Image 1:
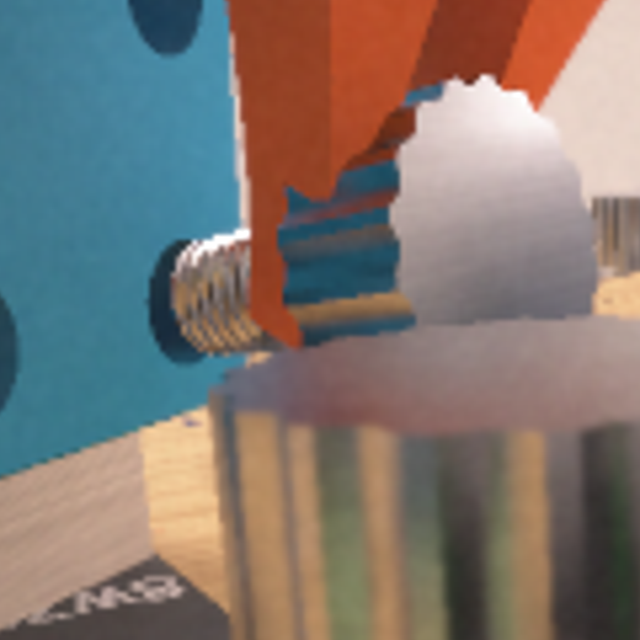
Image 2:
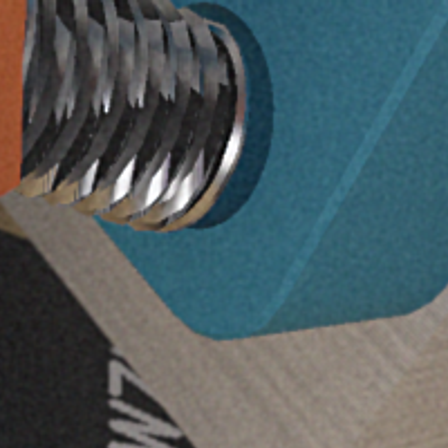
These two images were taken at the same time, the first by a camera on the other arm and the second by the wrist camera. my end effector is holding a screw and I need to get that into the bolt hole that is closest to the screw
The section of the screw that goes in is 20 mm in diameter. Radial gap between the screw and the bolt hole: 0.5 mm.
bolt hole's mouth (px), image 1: [186, 303]
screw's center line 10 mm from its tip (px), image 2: [101, 102]
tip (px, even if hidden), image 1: [213, 298]

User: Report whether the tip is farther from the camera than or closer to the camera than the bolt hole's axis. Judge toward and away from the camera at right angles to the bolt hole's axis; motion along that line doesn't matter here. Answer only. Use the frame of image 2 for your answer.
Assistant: closer

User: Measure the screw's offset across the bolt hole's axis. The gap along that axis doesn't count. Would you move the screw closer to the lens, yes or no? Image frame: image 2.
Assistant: No

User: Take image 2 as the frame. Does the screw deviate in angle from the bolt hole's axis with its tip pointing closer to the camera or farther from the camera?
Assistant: closer
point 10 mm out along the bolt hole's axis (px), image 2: [119, 116]
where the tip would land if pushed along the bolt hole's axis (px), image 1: [195, 298]
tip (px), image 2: [186, 132]
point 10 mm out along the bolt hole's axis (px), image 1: [236, 302]
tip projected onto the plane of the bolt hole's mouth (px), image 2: [213, 133]

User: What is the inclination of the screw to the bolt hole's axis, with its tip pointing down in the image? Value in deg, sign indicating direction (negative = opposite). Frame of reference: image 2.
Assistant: 14
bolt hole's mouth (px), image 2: [196, 119]
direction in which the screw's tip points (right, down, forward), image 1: [-0.77, 0.13, 0.62]

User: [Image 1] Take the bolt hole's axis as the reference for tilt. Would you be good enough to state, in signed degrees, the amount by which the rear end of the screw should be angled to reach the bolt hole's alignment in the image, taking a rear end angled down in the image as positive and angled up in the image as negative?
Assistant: +6°
